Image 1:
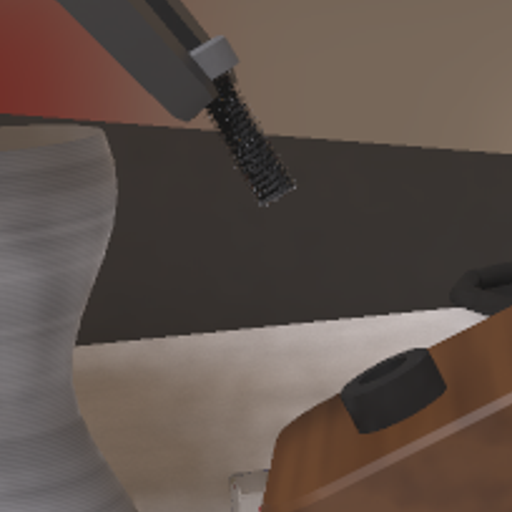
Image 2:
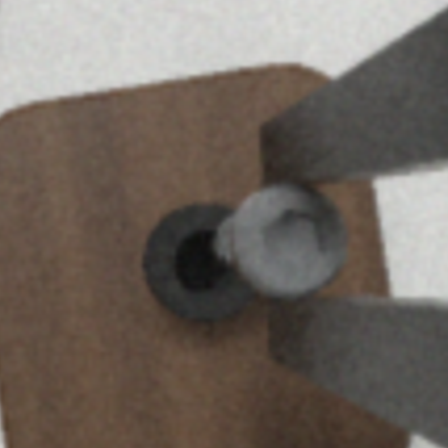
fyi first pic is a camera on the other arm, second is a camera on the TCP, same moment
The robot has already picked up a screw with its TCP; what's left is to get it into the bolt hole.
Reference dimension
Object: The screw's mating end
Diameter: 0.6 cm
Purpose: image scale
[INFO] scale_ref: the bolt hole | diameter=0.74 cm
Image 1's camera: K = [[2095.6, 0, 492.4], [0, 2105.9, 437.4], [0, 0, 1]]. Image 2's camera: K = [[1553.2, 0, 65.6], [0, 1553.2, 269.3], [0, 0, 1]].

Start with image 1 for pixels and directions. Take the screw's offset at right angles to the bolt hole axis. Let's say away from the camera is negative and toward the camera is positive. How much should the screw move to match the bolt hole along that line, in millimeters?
-1.6 mm
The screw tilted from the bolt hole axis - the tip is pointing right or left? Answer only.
right
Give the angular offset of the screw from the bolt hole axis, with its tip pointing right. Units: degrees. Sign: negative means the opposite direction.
+3
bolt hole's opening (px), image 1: (382, 370)
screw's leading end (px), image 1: (278, 196)
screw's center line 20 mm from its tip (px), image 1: (198, 61)
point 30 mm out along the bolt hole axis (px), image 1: (276, 170)
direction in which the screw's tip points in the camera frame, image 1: [0.49, 0.84, 0.23]
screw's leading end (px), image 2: (245, 243)
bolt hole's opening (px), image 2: (206, 262)
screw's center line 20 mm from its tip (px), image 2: (289, 241)
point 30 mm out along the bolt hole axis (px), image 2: (239, 264)
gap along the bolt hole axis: 27.0 mm
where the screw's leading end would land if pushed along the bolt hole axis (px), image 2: (215, 245)
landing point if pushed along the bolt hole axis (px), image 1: (374, 377)
